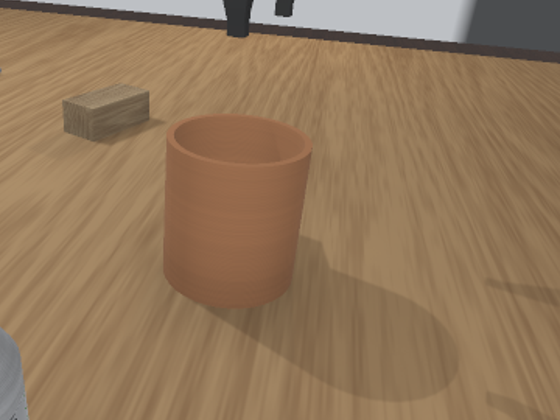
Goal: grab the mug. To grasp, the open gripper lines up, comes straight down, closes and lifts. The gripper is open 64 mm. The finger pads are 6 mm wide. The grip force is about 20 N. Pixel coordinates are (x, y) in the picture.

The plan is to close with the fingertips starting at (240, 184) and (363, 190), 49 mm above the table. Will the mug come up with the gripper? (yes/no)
yes
